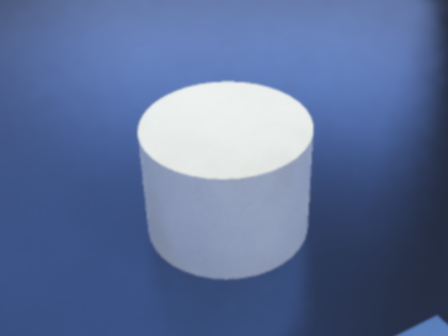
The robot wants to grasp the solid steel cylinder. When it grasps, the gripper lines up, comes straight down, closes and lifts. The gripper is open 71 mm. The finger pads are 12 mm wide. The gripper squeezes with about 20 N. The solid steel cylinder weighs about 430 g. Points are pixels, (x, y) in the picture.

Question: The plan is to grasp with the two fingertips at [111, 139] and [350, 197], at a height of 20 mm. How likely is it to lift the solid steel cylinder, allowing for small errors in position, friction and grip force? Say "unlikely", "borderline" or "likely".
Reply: likely
